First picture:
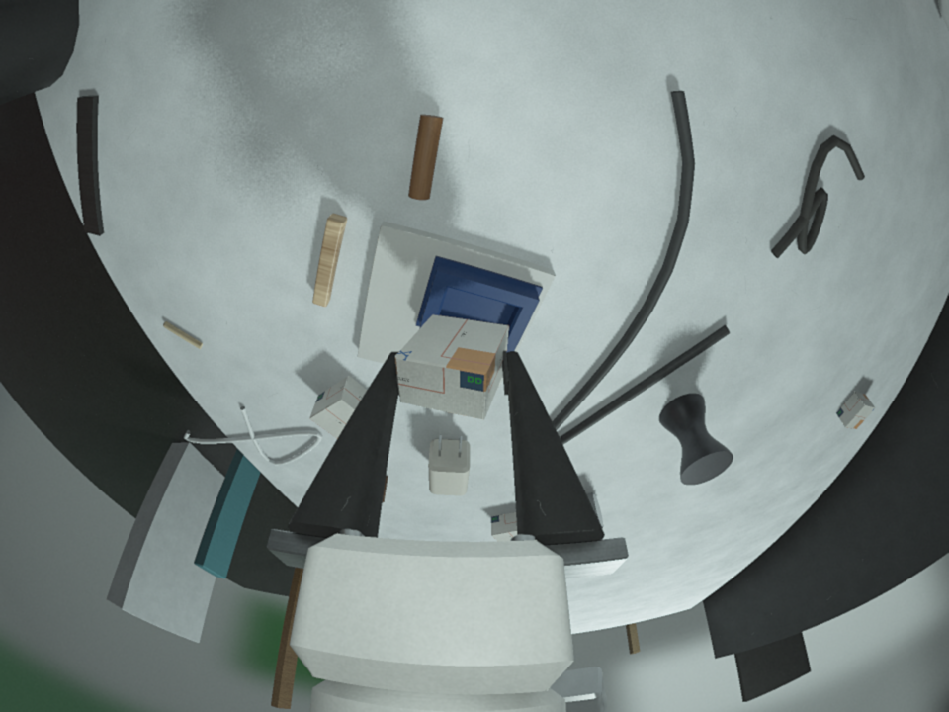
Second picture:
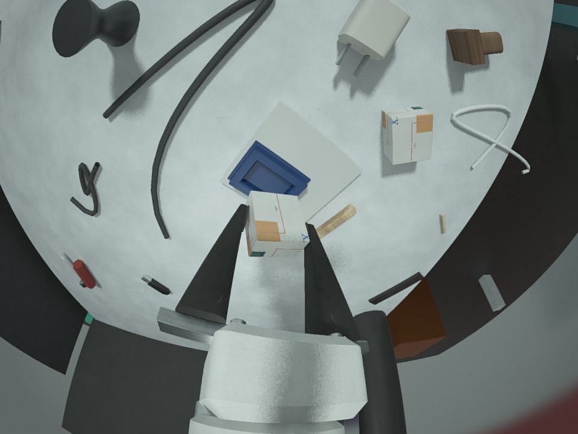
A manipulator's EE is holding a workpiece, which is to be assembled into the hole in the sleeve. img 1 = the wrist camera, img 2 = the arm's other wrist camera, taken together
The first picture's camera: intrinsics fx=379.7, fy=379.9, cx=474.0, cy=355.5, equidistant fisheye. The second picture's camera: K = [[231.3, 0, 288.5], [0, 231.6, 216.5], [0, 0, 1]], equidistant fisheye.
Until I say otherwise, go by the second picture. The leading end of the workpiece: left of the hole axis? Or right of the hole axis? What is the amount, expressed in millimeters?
Right, 2.9 mm
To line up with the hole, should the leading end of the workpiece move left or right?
Left
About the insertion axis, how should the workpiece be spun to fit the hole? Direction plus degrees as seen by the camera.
CW 18°
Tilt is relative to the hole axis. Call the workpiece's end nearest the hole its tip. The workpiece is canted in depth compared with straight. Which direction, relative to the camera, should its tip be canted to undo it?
Away from the camera
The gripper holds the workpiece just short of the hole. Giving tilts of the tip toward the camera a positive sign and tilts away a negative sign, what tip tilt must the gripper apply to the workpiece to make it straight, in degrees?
-13°
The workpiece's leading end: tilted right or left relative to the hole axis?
Left
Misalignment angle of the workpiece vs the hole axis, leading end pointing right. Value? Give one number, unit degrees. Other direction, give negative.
-13
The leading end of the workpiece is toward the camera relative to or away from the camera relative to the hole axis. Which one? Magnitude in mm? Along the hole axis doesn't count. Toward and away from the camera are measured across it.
Away, 1.6 mm
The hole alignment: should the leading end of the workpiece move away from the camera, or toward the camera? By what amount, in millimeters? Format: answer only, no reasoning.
Toward, 1.6 mm
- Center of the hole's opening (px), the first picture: [477, 317]
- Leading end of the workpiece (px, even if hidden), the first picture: [469, 341]
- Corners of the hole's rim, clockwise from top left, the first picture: [448, 288], [519, 308], [503, 343], [435, 326]
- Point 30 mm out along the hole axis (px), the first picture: [477, 362]
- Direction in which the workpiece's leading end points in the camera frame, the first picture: [0.27, -0.49, 0.83]
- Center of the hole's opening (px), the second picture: [267, 184]
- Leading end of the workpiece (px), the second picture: [269, 202]
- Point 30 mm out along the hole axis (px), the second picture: [264, 211]
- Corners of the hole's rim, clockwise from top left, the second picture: [257, 162], [294, 187], [276, 205], [240, 182]
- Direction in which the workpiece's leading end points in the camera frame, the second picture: [-0.20, -0.81, 0.56]
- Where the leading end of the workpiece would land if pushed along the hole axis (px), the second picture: [271, 187]
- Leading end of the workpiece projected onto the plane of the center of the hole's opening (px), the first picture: [470, 315]
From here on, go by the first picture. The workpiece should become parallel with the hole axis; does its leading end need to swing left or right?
Left
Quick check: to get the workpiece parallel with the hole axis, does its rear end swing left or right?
Right
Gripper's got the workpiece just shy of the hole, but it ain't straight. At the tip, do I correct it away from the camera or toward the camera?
Toward
